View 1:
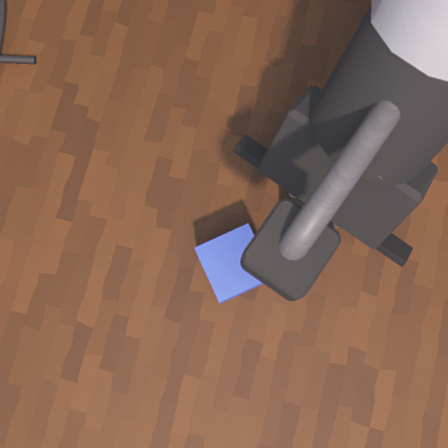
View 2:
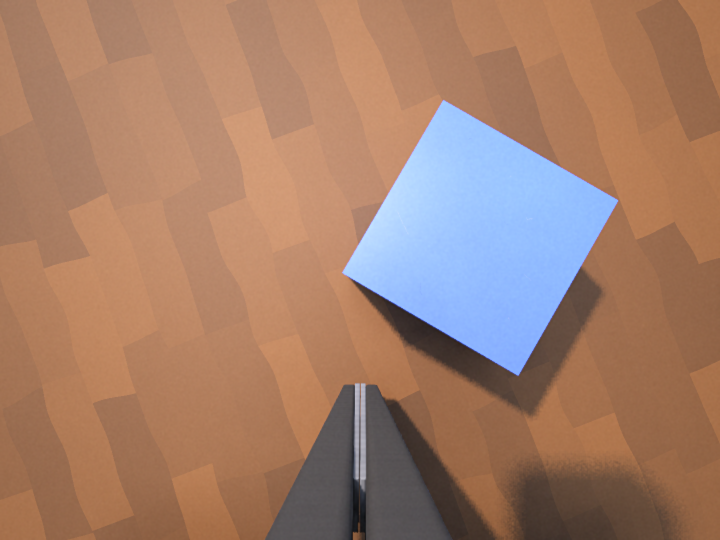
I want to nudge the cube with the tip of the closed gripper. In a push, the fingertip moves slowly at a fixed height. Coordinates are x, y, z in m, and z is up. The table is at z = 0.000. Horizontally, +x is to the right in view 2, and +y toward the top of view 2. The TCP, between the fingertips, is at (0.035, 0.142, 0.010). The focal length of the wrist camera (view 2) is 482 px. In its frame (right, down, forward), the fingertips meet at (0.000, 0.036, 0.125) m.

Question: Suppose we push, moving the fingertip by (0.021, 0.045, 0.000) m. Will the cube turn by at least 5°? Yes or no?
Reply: Yes
